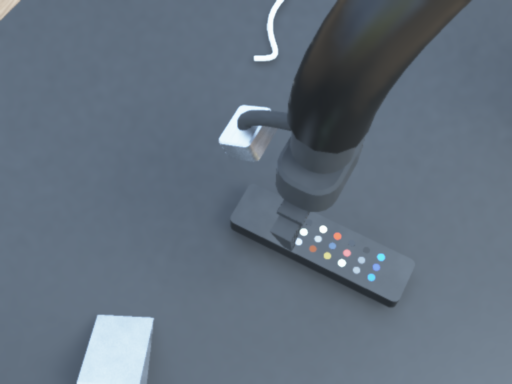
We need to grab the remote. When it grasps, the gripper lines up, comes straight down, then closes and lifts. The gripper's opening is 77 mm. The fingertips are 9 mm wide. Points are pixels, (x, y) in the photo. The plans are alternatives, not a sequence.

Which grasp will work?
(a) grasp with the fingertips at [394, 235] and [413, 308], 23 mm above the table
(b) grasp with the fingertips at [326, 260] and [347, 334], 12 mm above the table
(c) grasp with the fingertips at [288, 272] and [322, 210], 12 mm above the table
(c)
